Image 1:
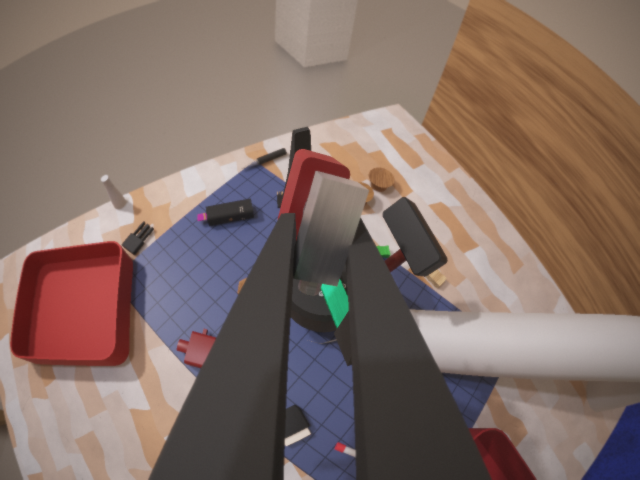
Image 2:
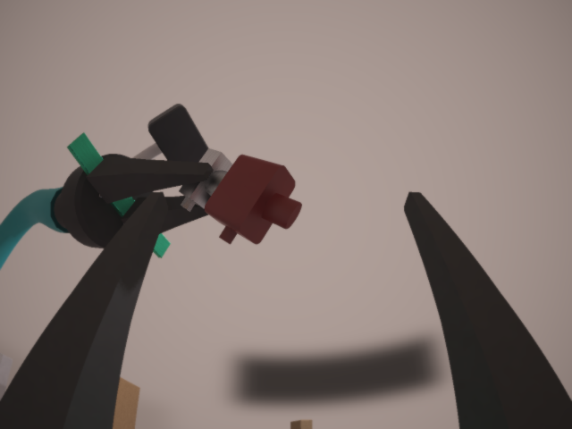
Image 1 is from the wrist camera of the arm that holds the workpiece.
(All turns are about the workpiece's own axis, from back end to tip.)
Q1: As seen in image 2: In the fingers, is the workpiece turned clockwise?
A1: no
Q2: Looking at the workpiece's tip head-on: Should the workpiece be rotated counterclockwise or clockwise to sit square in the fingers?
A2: clockwise
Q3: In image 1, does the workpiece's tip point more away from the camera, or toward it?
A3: away
